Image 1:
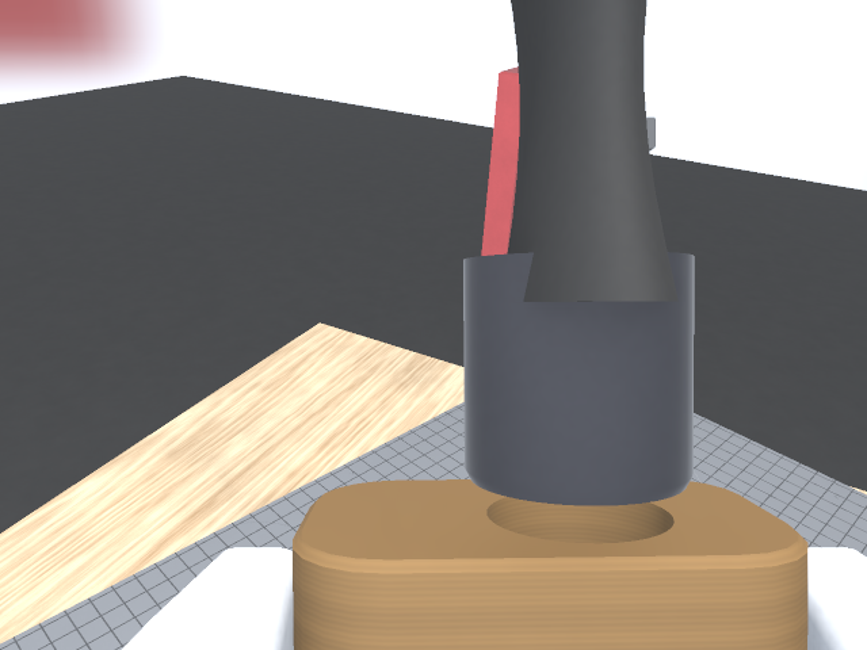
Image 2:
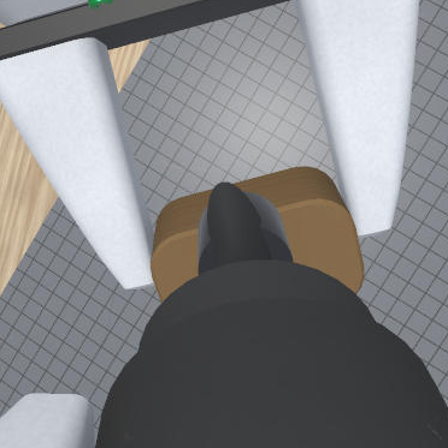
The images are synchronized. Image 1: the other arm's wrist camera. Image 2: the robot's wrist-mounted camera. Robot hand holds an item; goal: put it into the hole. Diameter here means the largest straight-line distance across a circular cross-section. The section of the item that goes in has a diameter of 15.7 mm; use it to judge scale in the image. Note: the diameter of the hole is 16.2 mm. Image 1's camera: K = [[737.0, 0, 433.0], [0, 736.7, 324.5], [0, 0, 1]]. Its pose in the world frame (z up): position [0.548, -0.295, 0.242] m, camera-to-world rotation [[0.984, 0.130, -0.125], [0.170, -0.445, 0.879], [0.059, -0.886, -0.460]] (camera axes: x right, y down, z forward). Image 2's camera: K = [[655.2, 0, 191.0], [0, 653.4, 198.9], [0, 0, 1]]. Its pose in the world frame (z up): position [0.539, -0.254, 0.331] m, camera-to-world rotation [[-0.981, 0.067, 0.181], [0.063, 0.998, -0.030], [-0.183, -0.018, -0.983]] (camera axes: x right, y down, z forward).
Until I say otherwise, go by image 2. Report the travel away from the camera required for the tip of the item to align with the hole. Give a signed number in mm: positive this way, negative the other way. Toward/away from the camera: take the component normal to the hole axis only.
+13.1
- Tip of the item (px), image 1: (575, 477)
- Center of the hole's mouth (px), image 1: (578, 513)
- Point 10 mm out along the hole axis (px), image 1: (578, 400)
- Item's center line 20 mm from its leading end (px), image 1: (575, 192)
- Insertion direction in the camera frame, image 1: [0.01, 1.00, 0.03]
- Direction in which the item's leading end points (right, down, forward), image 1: [0.01, 1.00, 0.03]
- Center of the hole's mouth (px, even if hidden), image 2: (240, 273)
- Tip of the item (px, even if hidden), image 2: (240, 228)
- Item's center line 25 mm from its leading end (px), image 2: (250, 300)
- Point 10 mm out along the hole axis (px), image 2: (243, 300)
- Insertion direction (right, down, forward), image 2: [0.01, -0.39, 0.92]
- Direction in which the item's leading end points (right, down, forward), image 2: [0.01, -0.39, 0.92]
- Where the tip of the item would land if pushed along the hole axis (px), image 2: (238, 214)
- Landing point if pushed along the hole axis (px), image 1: (575, 565)

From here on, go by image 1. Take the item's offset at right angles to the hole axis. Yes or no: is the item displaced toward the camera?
Yes

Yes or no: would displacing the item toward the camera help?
No
